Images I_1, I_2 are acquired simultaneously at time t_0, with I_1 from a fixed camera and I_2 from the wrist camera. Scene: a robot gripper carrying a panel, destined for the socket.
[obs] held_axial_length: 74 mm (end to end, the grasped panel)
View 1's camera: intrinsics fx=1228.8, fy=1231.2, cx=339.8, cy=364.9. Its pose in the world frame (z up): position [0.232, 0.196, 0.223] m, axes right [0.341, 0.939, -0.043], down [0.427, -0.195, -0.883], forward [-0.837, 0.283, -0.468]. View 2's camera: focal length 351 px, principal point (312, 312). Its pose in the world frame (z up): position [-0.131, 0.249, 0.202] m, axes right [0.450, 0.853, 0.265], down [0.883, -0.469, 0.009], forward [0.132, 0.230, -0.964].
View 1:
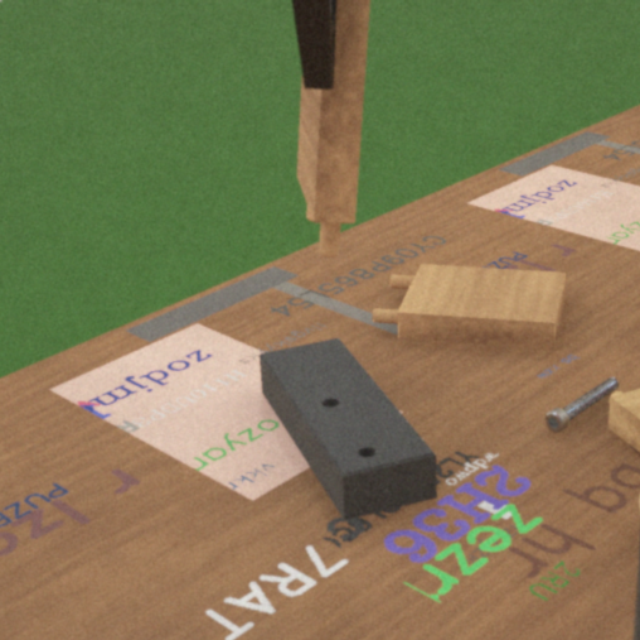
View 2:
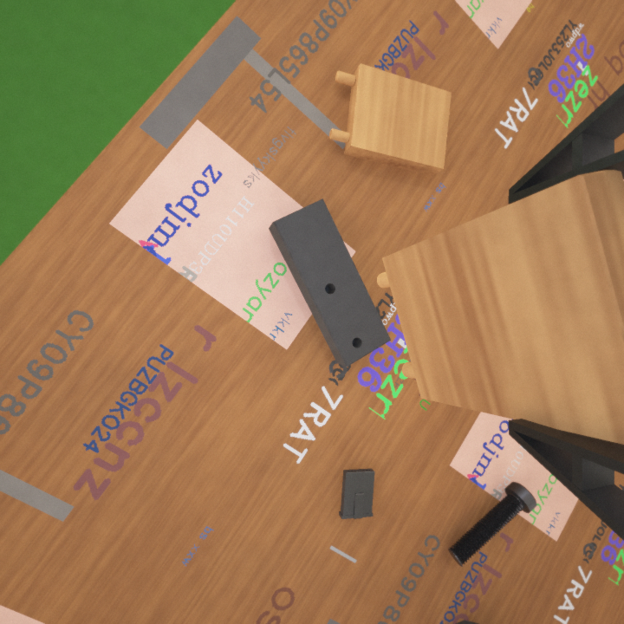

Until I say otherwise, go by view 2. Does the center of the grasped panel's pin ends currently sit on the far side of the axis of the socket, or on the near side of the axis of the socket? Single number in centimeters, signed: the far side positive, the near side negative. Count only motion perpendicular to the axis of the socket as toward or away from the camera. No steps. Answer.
-0.48
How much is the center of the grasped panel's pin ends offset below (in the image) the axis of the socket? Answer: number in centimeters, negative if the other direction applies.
0.25
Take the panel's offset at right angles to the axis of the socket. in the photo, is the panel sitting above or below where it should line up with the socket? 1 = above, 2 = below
2
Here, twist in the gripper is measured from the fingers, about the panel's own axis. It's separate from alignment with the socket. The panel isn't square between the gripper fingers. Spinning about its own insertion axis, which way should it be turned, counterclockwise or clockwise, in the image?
clockwise
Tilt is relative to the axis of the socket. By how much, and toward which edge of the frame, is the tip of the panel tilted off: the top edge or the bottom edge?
6° toward the bottom edge
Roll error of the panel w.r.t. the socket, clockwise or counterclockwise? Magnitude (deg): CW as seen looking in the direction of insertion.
Clockwise, 13°
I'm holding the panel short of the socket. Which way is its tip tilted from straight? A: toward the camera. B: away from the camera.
A
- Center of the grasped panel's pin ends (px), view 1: (322, 236)
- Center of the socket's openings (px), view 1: (348, 426)
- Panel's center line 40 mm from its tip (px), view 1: (329, 103)
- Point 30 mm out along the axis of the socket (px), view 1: (344, 344)
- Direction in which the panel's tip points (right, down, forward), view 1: [-0.06, 0.92, 0.40]
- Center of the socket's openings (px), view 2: (343, 316)
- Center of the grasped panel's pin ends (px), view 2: (395, 325)
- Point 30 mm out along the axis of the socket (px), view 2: (365, 317)
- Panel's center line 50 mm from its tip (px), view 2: (514, 315)
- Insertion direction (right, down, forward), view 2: [-0.26, -0.01, 0.96]
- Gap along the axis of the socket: 6.75 cm
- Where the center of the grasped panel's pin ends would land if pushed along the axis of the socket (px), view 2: (335, 319)
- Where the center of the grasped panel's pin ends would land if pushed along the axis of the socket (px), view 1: (332, 429)
